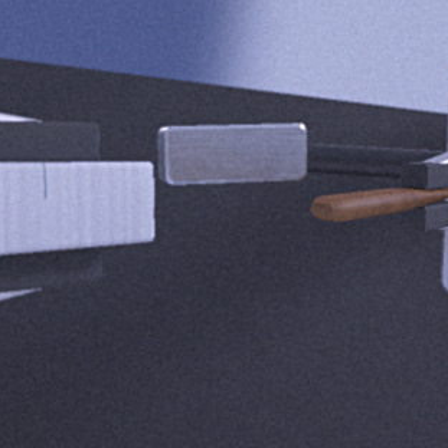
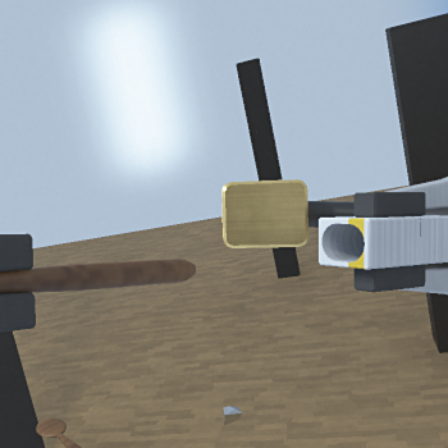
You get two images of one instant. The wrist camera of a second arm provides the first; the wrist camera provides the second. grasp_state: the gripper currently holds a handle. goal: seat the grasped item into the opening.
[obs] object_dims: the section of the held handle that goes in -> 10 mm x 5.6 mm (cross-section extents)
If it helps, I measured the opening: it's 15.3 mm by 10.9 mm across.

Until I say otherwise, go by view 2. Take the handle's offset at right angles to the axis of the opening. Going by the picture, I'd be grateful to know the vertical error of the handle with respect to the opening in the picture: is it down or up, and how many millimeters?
Down, 4.3 mm
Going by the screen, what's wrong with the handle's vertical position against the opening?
It's low
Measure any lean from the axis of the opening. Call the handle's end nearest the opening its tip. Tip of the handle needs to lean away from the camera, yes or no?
No
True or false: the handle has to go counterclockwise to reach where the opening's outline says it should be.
False.
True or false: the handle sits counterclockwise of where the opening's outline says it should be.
True.
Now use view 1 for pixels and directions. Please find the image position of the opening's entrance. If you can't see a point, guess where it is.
(125, 200)
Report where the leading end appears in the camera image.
(321, 209)
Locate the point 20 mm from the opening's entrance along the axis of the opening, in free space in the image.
(207, 197)
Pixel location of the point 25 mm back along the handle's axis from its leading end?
(374, 202)
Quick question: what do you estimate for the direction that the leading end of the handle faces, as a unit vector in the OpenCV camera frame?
[-0.68, 0.04, -0.73]
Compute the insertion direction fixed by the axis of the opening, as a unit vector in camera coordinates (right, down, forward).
[-0.79, 0.02, -0.62]
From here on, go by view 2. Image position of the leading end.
(187, 269)
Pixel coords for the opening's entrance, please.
(342, 242)
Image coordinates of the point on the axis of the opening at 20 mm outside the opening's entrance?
(290, 245)
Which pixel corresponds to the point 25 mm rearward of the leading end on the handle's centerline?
(108, 275)
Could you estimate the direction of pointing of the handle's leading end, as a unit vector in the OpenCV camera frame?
[0.80, -0.01, 0.60]
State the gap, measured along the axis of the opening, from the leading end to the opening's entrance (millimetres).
55.1
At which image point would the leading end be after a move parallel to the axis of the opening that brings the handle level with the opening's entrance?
(344, 257)
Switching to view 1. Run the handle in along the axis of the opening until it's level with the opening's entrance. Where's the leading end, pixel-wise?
(123, 223)
